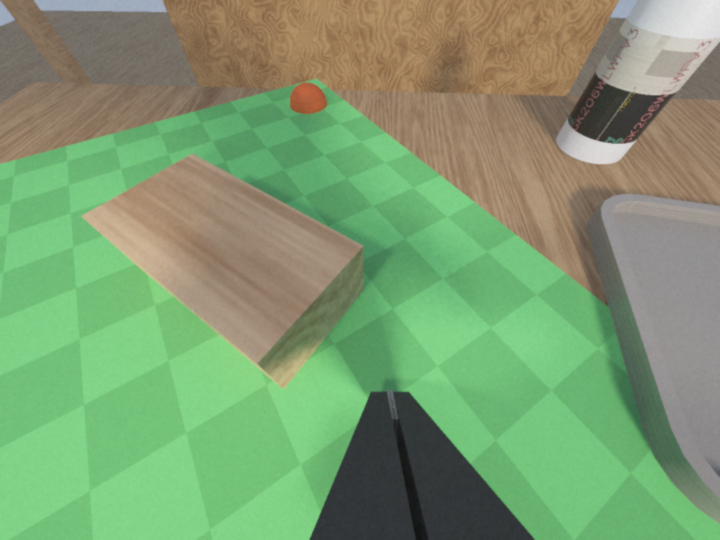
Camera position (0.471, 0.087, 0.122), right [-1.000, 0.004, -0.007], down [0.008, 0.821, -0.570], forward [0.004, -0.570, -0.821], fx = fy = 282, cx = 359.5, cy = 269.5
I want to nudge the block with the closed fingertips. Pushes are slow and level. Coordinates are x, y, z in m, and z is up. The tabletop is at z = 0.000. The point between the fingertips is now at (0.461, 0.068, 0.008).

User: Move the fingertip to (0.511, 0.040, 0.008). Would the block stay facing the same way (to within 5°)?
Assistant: No.

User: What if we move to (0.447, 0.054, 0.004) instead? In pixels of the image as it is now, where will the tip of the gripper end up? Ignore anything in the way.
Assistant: (422, 367)

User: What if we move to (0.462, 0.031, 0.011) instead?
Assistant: (382, 307)

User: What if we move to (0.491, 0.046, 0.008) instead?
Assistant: (315, 343)
